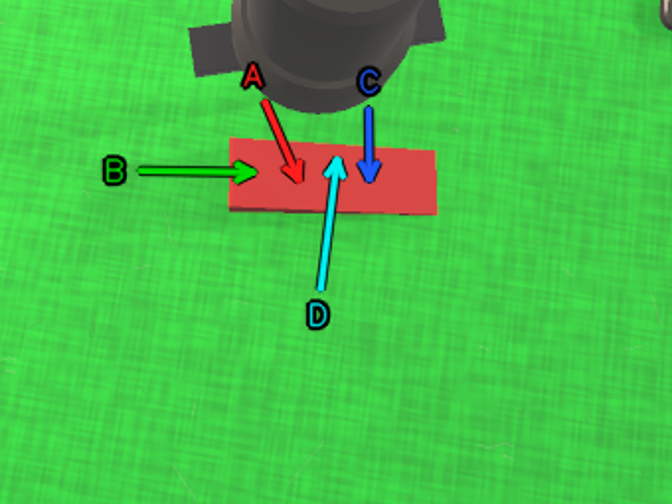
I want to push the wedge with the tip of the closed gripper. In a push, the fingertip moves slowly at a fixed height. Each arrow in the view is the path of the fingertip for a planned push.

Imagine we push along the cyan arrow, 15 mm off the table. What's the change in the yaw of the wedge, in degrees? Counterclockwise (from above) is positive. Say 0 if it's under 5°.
35
